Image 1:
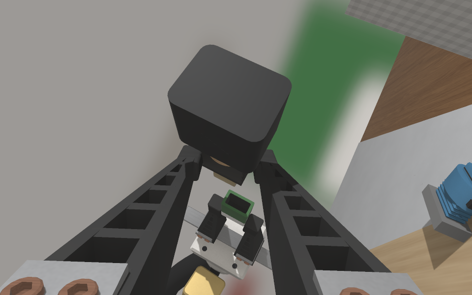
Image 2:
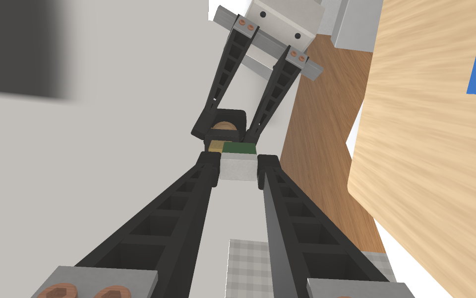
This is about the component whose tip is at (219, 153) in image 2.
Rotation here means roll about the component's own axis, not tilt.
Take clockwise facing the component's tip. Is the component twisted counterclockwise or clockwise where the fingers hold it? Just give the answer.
Counterclockwise

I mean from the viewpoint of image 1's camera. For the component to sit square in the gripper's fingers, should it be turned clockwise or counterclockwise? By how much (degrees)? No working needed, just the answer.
Counterclockwise, 26°

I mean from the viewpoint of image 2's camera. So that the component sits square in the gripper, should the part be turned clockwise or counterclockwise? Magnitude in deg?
Clockwise, 26°
